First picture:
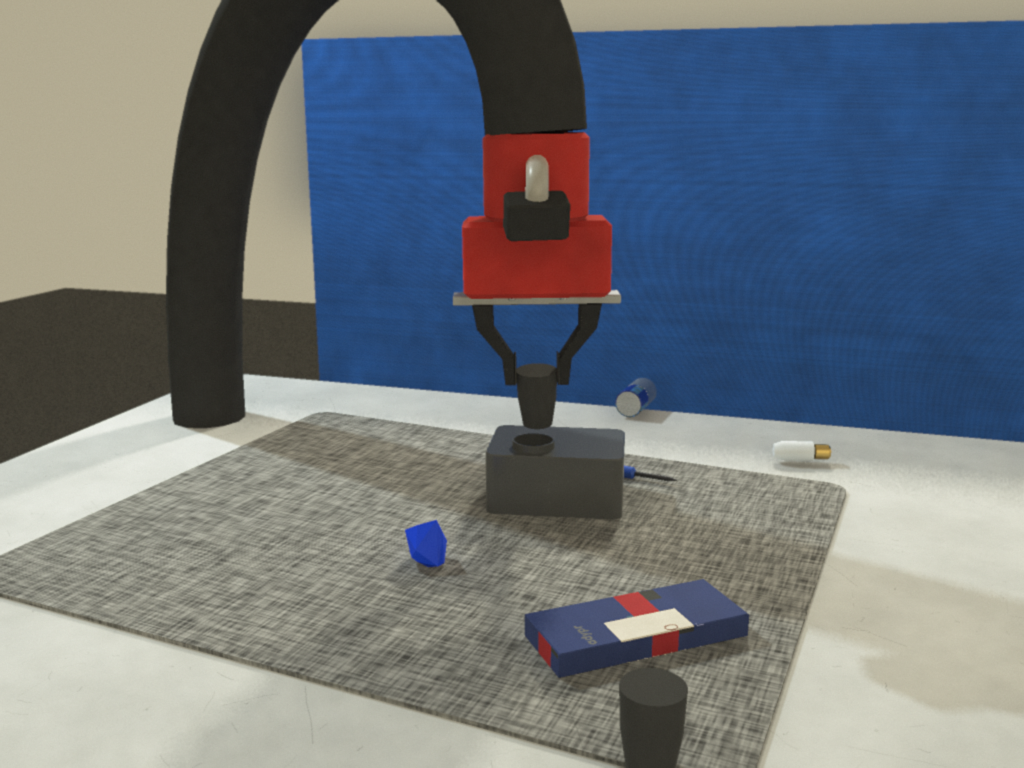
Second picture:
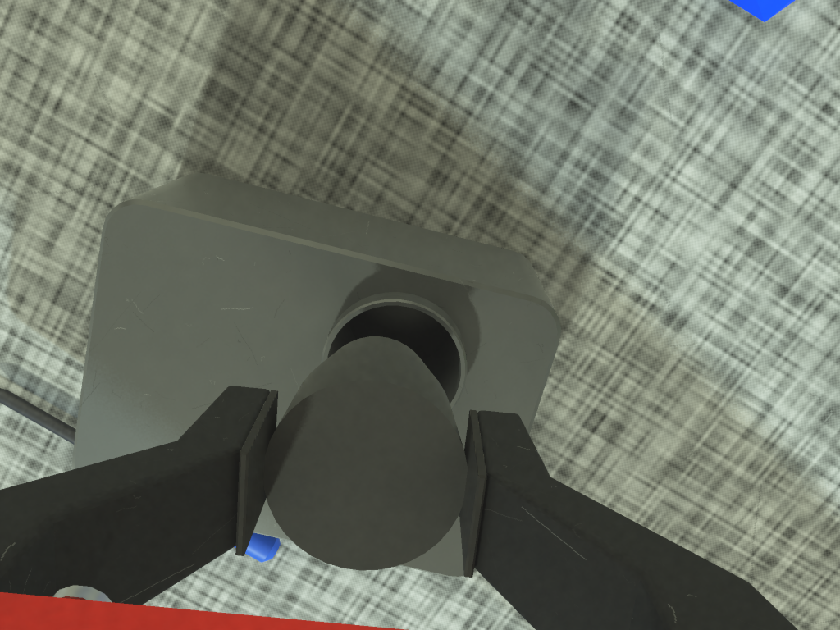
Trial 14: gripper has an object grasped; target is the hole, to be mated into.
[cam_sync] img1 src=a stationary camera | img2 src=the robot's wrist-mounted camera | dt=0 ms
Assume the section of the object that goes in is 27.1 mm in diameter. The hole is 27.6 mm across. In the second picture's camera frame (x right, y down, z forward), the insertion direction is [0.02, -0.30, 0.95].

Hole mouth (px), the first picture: (533, 439)
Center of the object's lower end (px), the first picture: (537, 423)
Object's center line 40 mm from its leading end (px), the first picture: (536, 370)
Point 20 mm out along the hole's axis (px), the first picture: (533, 412)
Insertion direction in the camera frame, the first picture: [0.00, 0.96, 0.26]
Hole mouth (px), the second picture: (393, 370)
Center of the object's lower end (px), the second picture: (375, 389)
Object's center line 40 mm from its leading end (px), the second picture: (365, 477)
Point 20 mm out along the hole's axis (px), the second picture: (388, 410)
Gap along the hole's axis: 11.9 mm
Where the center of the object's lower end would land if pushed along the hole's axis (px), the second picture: (379, 366)
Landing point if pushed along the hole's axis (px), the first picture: (537, 439)
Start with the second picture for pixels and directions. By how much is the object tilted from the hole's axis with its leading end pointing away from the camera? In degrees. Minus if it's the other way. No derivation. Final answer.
5
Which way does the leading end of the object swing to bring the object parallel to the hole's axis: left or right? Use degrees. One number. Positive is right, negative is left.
1
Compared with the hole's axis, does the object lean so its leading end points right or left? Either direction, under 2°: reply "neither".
neither
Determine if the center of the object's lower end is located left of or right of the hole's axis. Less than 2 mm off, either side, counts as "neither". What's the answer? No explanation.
Left
